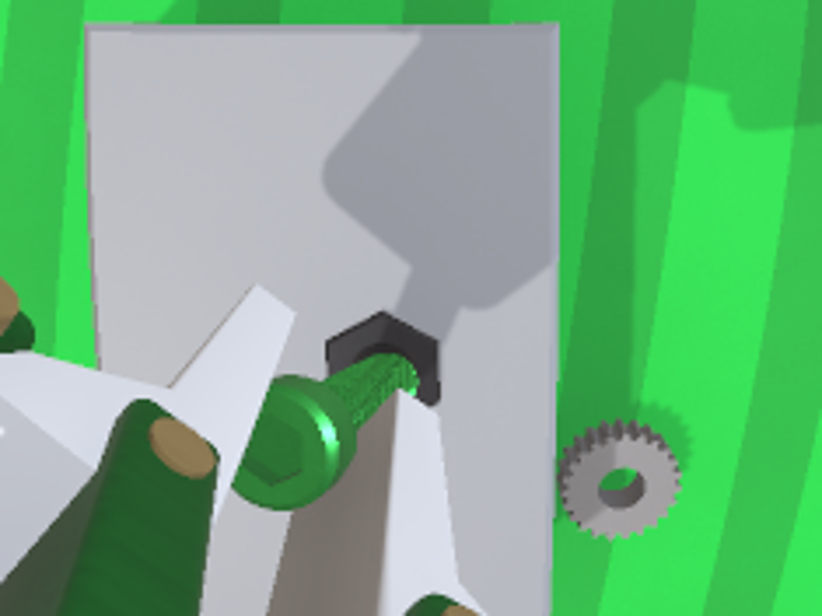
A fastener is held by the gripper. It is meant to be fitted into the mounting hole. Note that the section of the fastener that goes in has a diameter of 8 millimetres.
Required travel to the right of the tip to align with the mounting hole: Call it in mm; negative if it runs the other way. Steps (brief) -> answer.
Tip at (389, 380), mounting hole at (382, 374)
Gap along the axis ≈ 3.6 mm
Pushed straight in, it lands at (390, 371)
Its miss has a component of 7.6 px to the right
Scale that way ≈ 7.47 px/mm
Offset = 7.6 / 7.47 = 1.0 mm
Answer: -1.0

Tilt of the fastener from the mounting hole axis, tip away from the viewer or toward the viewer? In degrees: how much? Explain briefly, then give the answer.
Tip at (389, 380)
30 mm back along its center line: (316, 423)
If it were straight, that would be at (376, 478)
The difference has a component of 40.2 px toward the viewer
At about 8.49 px/mm, that's 40.2 / 8.49 = 4.7 mm
Its rear end leans asin(4.7 / 30) = 9° that way, so its tip points away from the viewer
Answer: 9° away

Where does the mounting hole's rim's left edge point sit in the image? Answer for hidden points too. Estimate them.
(349, 369)

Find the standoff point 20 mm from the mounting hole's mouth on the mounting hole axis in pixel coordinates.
(373, 431)

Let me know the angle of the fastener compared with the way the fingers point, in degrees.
20

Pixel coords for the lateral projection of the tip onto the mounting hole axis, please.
(381, 383)
